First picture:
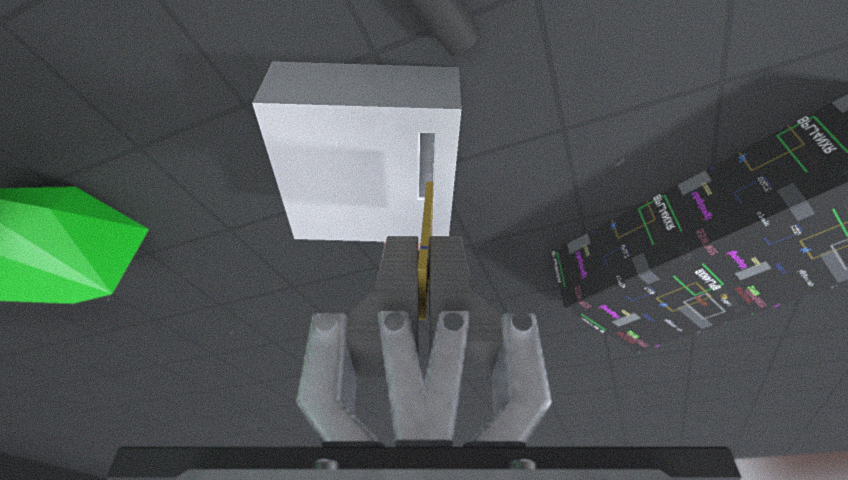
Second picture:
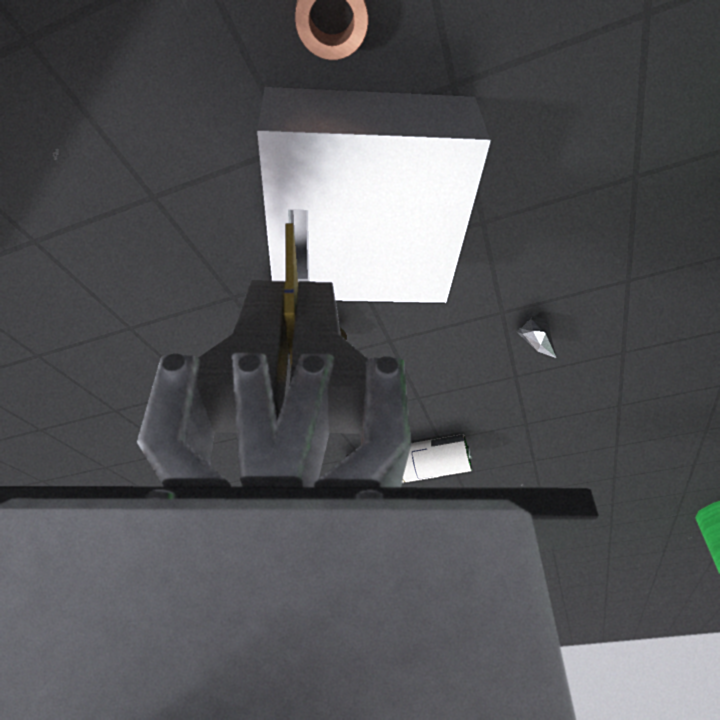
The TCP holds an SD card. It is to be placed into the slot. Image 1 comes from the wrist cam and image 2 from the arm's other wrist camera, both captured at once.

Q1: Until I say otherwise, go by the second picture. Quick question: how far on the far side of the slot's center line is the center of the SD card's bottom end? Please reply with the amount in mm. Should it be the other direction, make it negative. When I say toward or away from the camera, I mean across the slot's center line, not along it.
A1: -6.3
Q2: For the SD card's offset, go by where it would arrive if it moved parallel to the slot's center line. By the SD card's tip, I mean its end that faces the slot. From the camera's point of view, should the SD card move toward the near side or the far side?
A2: Toward the far side.
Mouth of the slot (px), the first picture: (426, 168)
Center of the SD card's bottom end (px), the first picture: (429, 210)
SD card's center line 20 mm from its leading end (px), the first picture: (425, 261)
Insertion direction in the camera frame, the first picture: [0.02, -0.76, 0.65]
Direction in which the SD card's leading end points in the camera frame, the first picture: [0.07, -0.76, 0.65]
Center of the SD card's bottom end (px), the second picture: (292, 258)
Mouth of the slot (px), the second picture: (299, 248)
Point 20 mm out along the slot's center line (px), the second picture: (296, 295)
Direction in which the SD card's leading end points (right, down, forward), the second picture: [-0.08, -0.79, 0.61]
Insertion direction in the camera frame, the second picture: [-0.03, -0.79, 0.61]
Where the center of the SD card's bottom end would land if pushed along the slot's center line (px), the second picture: (294, 230)
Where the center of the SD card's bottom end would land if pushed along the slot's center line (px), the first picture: (429, 184)
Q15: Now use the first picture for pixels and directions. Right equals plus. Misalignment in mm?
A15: 1.2 mm
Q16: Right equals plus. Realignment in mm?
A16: -1.2 mm
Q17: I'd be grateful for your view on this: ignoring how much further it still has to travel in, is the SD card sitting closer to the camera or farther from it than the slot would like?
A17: farther
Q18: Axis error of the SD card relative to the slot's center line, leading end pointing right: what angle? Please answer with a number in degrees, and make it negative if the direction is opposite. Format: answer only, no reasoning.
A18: 3
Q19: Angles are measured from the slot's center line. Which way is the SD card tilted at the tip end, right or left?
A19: Right
